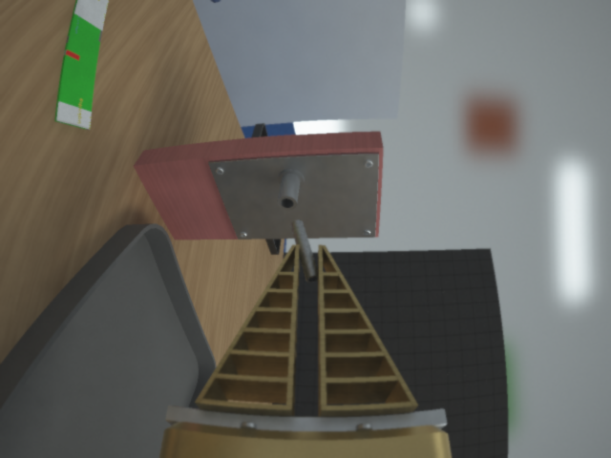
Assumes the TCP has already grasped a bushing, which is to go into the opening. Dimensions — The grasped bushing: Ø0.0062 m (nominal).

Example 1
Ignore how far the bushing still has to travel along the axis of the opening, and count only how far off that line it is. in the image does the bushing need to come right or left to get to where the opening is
left

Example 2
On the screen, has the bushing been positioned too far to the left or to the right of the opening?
It has been positioned too far to the right.

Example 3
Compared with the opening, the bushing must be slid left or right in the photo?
Left

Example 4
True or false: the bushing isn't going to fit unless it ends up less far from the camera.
True

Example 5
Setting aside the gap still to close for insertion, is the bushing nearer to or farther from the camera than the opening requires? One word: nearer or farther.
farther

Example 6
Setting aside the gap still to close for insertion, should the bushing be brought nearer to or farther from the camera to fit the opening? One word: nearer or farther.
nearer

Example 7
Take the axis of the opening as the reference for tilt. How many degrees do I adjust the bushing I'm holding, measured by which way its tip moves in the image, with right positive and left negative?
18.7°

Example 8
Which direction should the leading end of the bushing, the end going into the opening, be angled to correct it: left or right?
right

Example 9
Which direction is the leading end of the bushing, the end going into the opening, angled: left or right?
left
